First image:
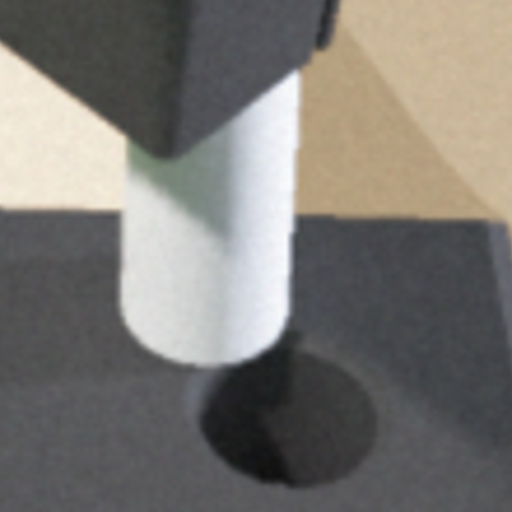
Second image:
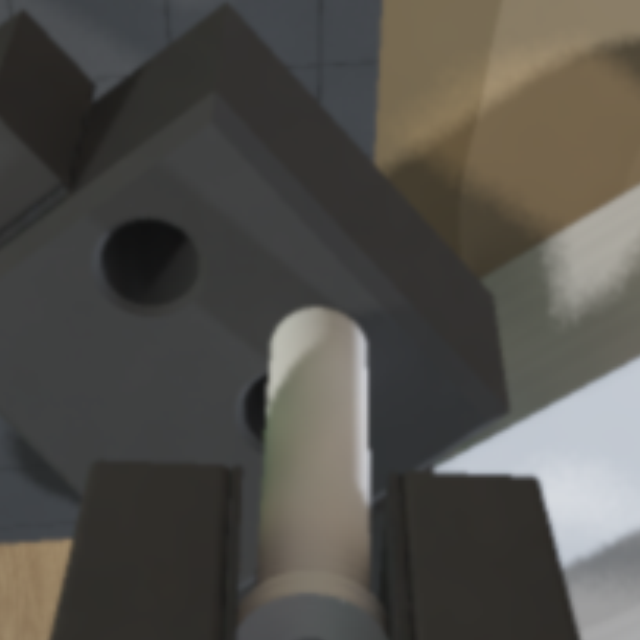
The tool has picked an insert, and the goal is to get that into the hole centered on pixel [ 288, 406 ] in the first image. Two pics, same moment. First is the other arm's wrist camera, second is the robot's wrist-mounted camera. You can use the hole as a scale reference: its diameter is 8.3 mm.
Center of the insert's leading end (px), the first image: [203, 303]
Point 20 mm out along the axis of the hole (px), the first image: [316, 56]
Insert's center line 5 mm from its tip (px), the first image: [206, 222]
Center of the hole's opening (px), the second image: [290, 414]
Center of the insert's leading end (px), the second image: [318, 349]
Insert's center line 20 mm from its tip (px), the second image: [314, 517]
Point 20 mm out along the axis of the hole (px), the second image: [284, 593]
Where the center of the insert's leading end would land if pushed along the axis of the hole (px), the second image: [318, 347]
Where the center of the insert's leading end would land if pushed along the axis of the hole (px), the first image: [203, 307]

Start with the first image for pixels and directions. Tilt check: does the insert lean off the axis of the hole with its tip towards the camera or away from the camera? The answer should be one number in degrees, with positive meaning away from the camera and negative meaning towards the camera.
0

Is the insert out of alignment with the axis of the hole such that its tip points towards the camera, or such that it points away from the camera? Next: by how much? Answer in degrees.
0°

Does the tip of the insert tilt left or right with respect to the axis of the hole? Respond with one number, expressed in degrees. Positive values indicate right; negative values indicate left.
1

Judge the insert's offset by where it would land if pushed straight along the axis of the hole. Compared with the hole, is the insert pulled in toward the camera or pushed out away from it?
Pushed out

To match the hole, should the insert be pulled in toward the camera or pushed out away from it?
Pulled in

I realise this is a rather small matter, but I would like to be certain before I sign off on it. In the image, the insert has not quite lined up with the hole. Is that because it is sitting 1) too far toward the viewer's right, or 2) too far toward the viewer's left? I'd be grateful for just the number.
2

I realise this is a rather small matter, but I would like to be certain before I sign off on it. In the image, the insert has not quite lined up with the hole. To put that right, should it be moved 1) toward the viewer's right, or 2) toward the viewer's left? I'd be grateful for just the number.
1

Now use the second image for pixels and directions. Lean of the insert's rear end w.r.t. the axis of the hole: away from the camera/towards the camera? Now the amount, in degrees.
1° towards

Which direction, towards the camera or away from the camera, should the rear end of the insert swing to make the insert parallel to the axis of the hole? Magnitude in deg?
1° away

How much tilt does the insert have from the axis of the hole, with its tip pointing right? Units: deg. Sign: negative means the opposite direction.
0
